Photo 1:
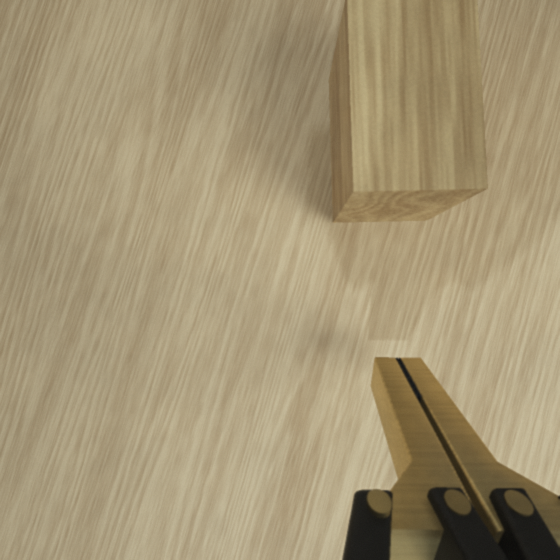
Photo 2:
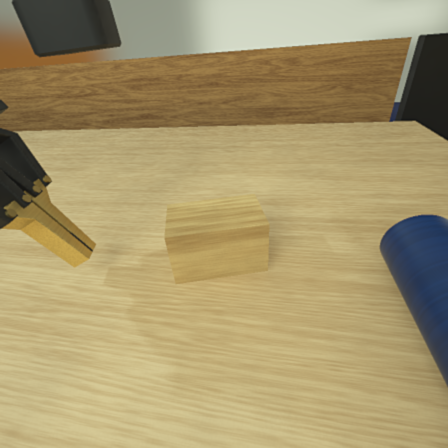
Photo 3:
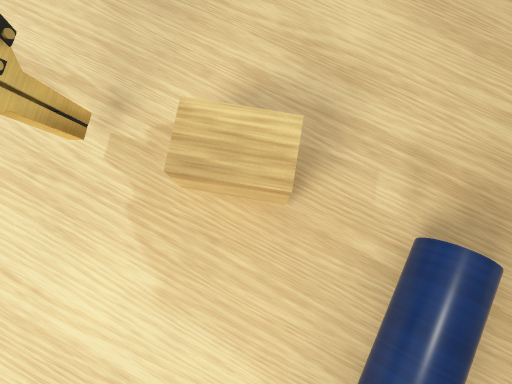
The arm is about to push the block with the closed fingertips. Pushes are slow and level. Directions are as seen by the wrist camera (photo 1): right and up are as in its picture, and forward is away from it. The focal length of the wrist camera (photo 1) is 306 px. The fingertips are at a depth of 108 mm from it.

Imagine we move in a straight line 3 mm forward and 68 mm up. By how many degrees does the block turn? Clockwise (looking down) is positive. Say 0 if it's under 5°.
0
